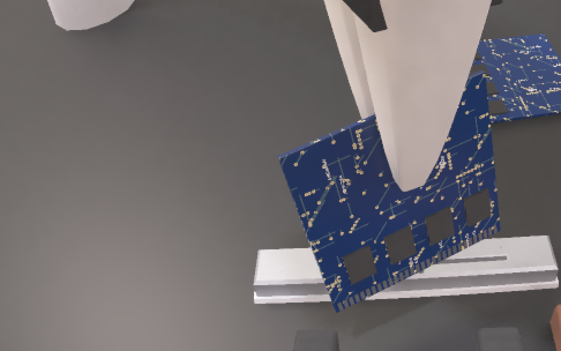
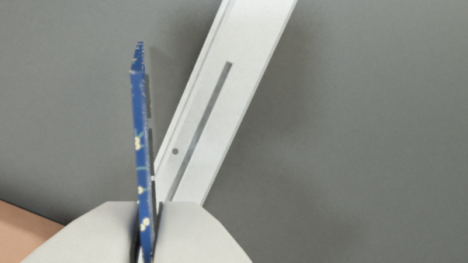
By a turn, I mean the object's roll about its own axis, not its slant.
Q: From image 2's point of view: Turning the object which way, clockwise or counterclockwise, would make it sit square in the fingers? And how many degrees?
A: Clockwise, 3 degrees
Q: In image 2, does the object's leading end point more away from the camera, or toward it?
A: Away
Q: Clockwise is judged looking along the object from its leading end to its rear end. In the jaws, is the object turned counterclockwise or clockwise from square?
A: Clockwise
